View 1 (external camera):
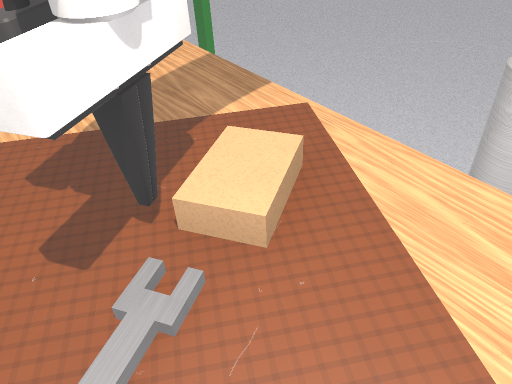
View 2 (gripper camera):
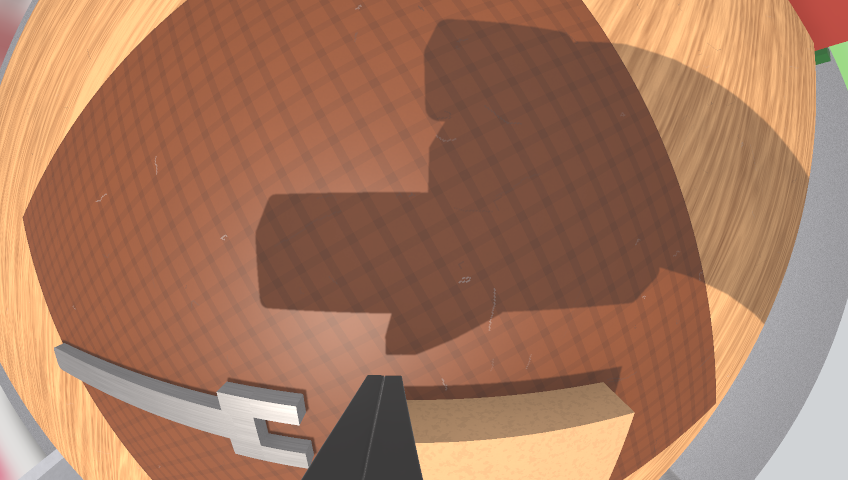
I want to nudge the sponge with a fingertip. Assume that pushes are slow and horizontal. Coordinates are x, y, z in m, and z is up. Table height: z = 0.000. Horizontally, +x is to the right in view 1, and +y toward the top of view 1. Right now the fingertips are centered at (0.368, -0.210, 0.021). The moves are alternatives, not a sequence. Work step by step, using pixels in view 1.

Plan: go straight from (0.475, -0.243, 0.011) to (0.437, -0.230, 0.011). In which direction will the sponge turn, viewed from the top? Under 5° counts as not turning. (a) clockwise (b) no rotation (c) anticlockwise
Center of mass: (244, 179)
Path: (302, 238) to (244, 227)
Looking along the push, its line passes 0.048 m left of the center of mass.
Pushing on the left turns it clockwise.
Answer: a

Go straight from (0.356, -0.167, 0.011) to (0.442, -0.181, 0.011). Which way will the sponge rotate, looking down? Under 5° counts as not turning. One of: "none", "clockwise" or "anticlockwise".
Center of mass: (244, 179)
Path: (148, 177) to (252, 184)
The line of the push goes through the center of mass.
That leaves almost no lever to turn it.
Answer: none

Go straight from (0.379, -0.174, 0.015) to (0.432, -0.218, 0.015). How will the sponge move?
Center of mass: (244, 179)
Path: (173, 176) to (237, 211)
Looking along the push, its line passes 0.032 m right of the center of mass.
Pushing on the right turns it counterclockwise.
Answer: It slides, and turns counterclockwise by about 40° (seen from above).

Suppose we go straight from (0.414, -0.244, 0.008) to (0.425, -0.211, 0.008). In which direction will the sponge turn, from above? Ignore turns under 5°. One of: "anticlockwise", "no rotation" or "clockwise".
Center of mass: (244, 179)
Path: (210, 245) to (229, 212)
Looking along the push, its line passes 0.001 m left of the center of mass.
That leaves almost no lever to turn it.
Answer: no rotation

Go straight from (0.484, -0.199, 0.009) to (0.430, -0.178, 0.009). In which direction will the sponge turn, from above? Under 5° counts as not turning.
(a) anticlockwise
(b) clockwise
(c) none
Center of mass: (244, 179)
Path: (308, 198) to (238, 183)
The line of the push goes through the center of mass.
That leaves almost no lever to turn it.
Answer: c
